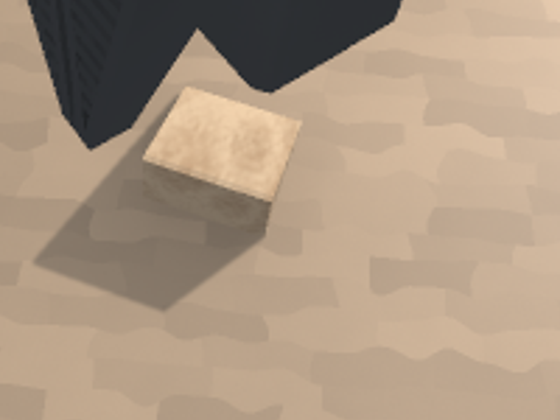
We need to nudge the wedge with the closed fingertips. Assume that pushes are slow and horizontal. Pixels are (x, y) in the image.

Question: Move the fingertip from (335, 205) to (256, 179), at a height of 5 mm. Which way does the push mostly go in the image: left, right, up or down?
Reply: left

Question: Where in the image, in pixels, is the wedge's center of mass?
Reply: (219, 162)

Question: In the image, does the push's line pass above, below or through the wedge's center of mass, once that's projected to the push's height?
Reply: Through it

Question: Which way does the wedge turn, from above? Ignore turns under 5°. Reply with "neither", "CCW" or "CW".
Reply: neither
